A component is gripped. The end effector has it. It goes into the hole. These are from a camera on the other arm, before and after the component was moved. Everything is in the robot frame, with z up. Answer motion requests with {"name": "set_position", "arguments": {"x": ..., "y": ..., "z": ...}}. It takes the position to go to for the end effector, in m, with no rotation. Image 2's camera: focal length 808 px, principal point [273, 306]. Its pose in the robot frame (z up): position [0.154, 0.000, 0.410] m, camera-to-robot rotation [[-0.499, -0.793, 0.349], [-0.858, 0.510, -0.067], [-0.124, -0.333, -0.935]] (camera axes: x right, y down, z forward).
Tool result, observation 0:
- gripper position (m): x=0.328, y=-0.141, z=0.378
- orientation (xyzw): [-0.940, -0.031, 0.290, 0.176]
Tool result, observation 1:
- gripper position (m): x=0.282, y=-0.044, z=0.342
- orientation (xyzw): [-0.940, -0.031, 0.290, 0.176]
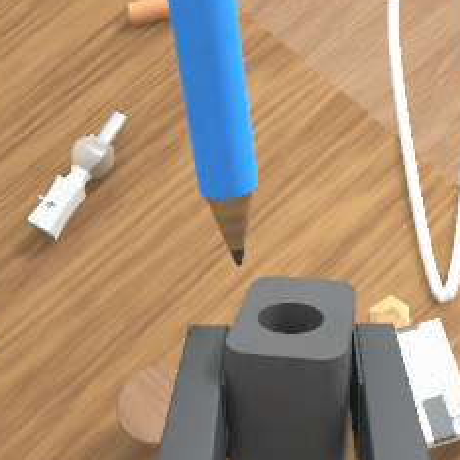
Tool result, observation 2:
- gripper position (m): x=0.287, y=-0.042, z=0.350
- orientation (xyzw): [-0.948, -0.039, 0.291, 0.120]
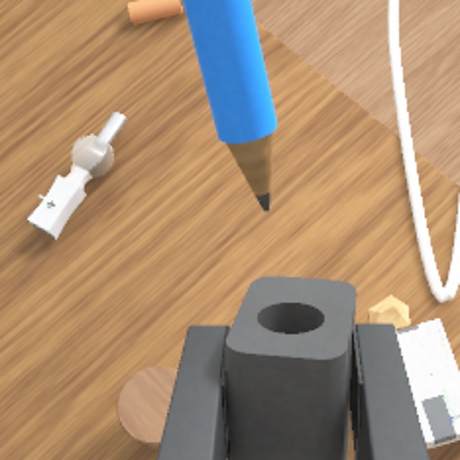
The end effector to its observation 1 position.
{"name": "set_position", "arguments": {"x": 0.282, "y": -0.044, "z": 0.342}}
